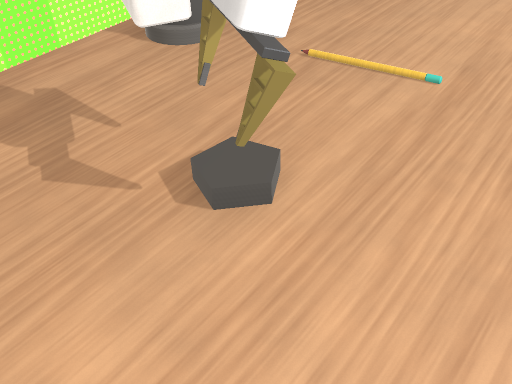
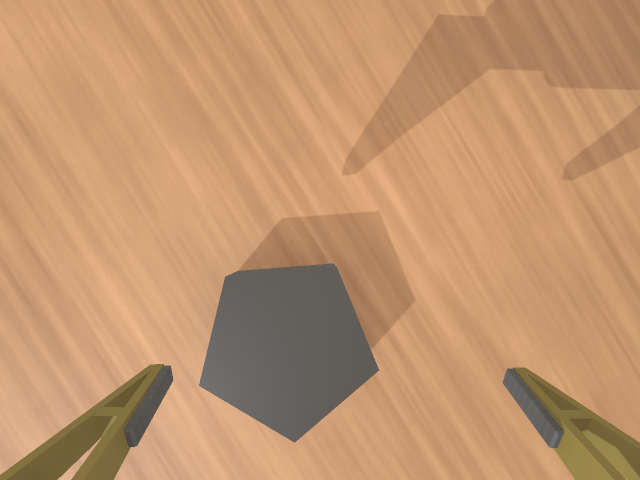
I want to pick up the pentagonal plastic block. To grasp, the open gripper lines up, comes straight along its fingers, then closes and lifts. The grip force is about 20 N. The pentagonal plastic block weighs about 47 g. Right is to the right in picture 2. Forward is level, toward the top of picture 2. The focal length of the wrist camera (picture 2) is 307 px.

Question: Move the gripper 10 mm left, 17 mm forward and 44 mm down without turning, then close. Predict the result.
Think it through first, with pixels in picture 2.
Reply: Open fingertips: (197, 279) and (410, 282)
Their height above the table: 8 mm
Way in: clear.
The fingers overlap it by 12 mm from their tips.
Width at the pads: 46 mm
Once gripped, the pads press on it about 20° from head-on.
Weight: about 47 g
Center of mass: (289, 340)
The pads can hold that.
Answer: It's held firmly, and lifts cleanly.
